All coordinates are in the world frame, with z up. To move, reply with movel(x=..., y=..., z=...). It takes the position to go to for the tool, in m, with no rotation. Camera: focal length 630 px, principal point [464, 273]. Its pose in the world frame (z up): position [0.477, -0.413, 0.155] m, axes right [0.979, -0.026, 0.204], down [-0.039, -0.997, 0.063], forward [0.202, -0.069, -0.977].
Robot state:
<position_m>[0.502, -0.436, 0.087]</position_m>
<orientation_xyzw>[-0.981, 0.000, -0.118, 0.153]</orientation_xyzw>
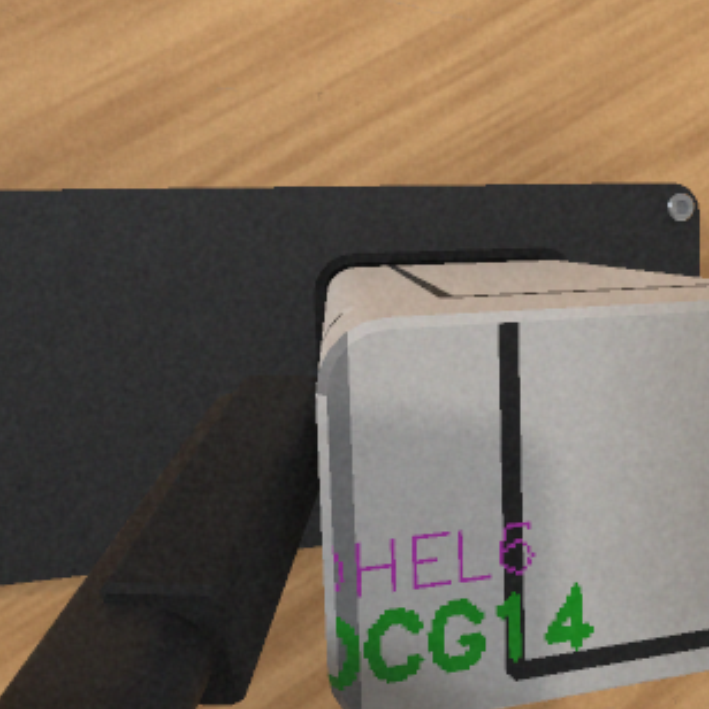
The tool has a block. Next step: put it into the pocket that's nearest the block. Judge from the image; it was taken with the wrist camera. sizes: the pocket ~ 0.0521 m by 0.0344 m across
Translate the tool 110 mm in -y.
movel(x=0.502, y=-0.546, z=0.087)

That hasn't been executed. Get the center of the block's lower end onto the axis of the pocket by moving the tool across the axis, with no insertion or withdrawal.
movel(x=0.502, y=-0.436, z=0.087)
